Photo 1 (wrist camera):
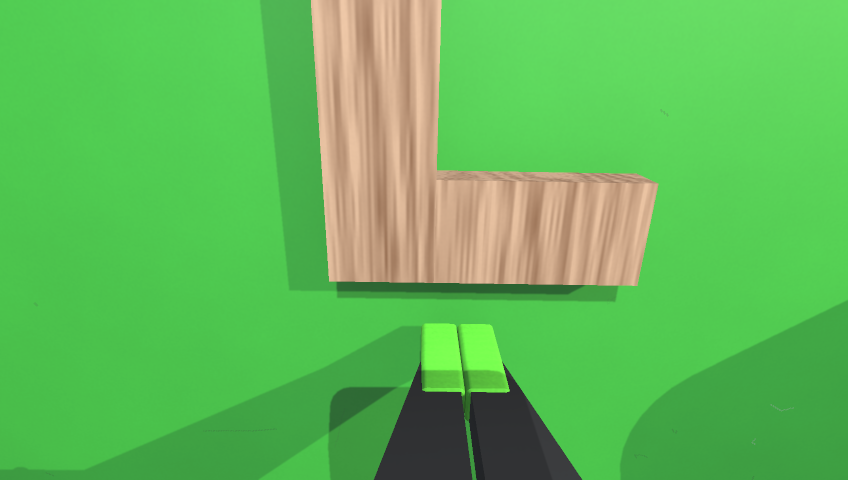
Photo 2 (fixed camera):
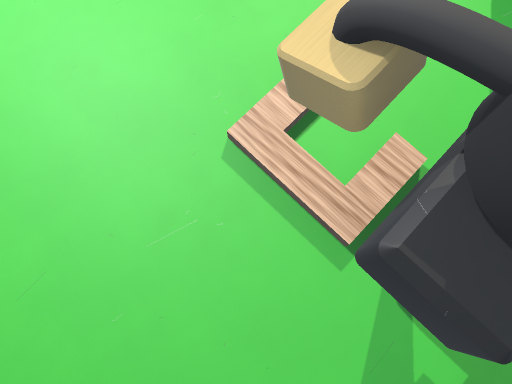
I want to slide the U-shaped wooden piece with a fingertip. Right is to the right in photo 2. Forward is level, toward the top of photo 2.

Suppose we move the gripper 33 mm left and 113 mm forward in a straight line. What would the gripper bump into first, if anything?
The U-shaped wooden piece
